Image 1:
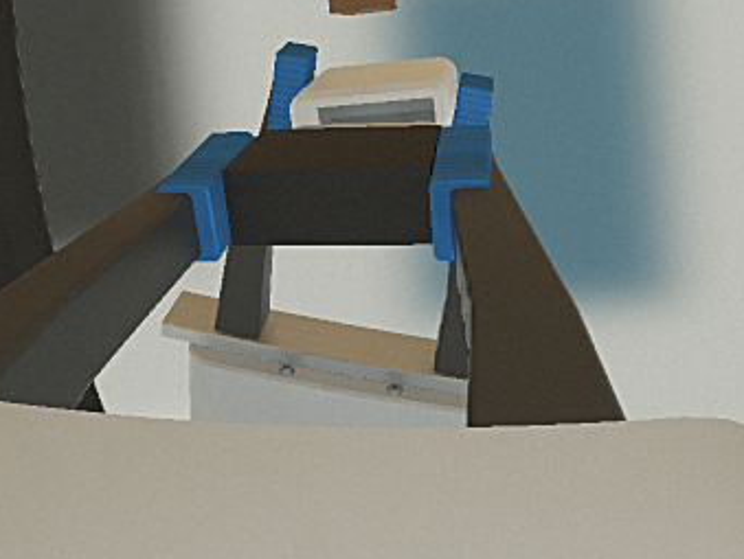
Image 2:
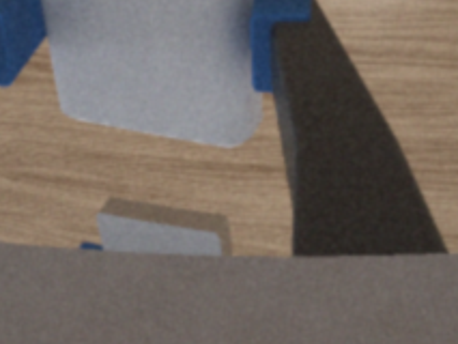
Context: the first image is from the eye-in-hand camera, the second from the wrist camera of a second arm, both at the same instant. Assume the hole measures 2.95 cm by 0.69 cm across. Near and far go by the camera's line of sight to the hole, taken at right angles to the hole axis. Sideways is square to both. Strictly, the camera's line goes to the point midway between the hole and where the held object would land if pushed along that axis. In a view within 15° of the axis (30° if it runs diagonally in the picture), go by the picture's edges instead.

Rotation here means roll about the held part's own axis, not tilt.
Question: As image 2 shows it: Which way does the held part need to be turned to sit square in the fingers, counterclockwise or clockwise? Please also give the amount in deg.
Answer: 0°

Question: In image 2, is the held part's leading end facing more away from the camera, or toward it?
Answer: Toward
